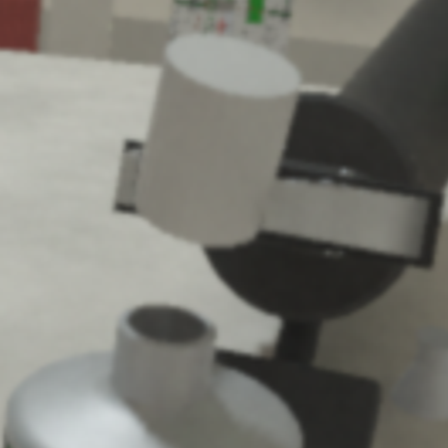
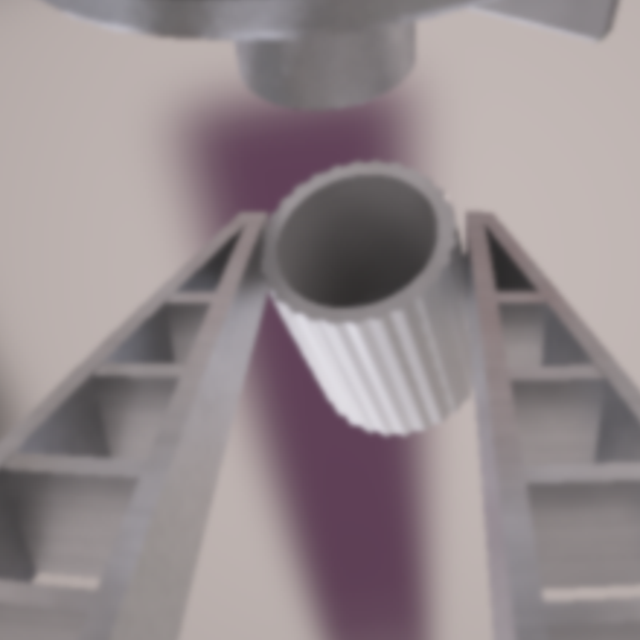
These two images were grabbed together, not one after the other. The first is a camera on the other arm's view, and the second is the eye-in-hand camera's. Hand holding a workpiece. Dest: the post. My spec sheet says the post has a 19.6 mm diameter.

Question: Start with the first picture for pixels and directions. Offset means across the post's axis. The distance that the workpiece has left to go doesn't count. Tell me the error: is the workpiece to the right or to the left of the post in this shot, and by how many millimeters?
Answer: To the right, 2.7 millimeters

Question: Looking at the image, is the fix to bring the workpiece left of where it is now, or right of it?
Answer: The fix is to bring it left.

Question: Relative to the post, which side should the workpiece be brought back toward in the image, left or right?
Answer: Left

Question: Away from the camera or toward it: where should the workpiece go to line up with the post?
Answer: Toward it

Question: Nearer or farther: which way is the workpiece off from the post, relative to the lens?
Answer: Farther

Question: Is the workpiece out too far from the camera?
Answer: Yes

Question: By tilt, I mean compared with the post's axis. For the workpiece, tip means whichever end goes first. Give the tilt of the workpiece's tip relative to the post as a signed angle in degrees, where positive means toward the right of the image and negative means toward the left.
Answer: -6°

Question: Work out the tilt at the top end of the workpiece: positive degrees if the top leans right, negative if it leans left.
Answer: +6°

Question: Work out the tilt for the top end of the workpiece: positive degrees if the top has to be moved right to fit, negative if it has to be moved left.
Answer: -6°

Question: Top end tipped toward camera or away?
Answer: toward

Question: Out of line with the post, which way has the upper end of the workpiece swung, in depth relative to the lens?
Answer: Toward the lens
